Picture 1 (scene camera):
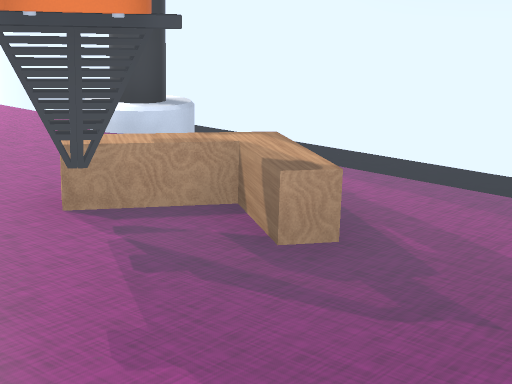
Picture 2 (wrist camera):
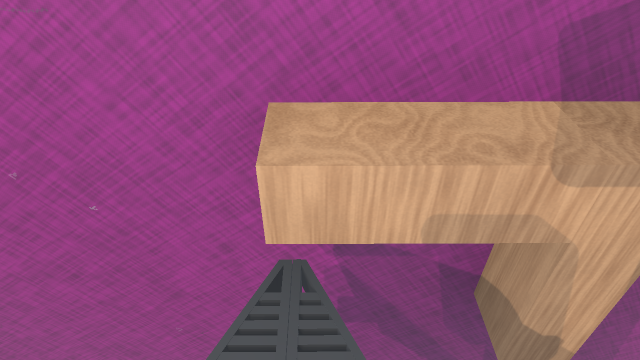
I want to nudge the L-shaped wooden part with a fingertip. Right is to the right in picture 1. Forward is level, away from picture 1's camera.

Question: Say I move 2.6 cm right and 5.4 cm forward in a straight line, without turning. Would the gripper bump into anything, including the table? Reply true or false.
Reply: true
